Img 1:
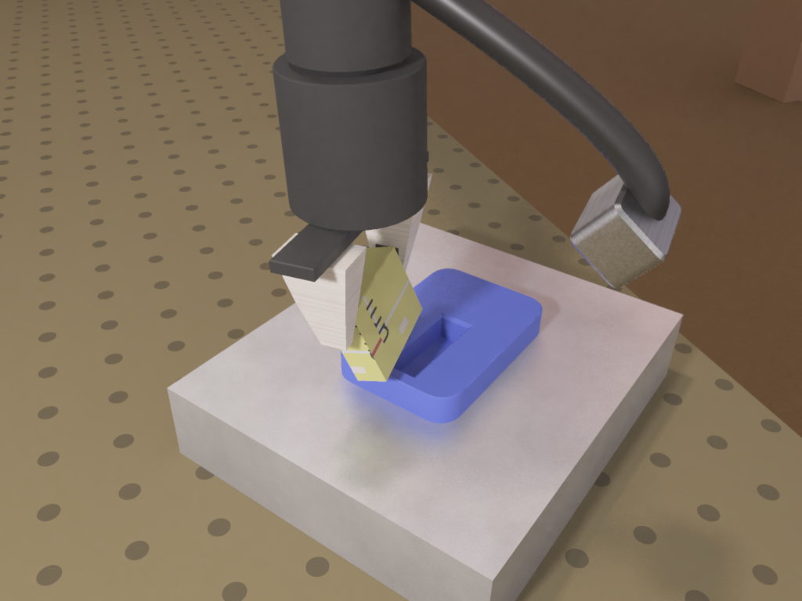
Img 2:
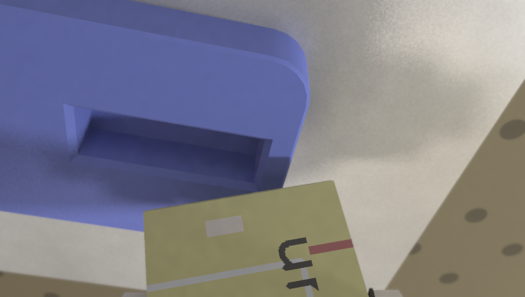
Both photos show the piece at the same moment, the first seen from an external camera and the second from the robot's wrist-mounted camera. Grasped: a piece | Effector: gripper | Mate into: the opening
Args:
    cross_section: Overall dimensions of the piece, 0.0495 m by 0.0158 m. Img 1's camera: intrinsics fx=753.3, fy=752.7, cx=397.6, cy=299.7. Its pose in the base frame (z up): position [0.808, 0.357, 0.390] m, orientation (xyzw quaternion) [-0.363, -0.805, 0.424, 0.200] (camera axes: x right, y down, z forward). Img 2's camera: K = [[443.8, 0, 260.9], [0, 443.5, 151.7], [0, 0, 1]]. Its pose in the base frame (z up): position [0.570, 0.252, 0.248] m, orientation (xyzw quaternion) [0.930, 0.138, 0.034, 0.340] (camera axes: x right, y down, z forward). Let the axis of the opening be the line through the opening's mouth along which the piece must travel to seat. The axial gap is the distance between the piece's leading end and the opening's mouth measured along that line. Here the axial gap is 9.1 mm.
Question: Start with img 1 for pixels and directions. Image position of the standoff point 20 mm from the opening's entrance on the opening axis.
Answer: (430, 311)
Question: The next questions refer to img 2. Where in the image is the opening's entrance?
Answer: (168, 151)
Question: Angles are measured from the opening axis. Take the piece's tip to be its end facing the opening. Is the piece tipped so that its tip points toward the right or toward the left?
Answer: Its tip points toward the left.
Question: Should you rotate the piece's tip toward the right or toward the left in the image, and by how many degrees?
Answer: Toward the right, 15.5°
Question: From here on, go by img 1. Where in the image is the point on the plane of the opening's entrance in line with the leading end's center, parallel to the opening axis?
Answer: (391, 359)
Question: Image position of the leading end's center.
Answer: (391, 344)
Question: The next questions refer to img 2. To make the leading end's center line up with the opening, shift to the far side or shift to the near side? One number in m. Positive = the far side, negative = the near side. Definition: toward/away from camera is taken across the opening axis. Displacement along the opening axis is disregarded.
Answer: -0.007
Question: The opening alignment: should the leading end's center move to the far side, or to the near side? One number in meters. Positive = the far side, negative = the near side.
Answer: -0.007
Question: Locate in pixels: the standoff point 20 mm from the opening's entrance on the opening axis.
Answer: (152, 205)
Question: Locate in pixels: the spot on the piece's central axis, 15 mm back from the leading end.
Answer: (250, 259)
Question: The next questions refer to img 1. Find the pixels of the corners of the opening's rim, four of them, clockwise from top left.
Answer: (386, 361), (442, 314), (468, 325), (414, 374)
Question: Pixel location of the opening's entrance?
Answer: (428, 343)
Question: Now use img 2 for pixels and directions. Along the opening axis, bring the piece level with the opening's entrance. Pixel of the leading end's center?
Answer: (243, 183)
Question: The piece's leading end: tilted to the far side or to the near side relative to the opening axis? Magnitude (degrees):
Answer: 15.7 degrees to the near side
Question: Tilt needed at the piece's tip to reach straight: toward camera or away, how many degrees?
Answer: Away, 15.7°
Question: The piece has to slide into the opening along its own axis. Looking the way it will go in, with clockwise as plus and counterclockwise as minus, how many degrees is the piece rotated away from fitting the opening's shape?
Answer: -12.6°
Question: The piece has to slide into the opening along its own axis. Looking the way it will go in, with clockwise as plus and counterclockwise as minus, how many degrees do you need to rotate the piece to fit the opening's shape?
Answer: +12.6°
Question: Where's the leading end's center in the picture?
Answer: (241, 206)
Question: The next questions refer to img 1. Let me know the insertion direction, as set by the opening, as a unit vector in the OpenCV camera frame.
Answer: [-0.02, 0.83, 0.56]
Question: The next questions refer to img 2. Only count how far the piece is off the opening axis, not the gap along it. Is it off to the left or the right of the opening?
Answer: right
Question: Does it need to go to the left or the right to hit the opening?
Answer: left
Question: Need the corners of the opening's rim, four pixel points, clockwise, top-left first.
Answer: (71, 110), (264, 143), (253, 187), (75, 158)
